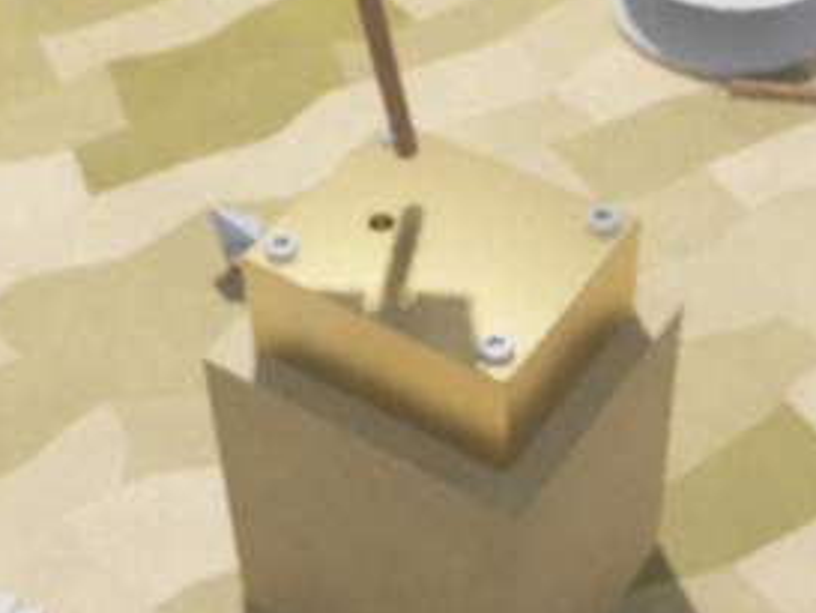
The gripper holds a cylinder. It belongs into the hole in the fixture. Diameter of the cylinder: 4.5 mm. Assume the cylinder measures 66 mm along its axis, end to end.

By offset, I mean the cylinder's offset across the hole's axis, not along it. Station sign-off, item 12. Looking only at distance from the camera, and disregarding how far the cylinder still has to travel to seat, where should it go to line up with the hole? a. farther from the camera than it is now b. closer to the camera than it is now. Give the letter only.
b
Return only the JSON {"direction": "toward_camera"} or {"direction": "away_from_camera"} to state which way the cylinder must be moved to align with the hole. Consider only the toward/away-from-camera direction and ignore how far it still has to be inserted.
{"direction": "toward_camera"}
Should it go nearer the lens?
Yes
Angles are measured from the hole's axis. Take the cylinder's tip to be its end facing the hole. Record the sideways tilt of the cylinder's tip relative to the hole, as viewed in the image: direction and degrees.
Right, 9°
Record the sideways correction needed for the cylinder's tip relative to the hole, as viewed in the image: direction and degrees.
Left, 9°
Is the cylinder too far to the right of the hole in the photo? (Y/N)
Y
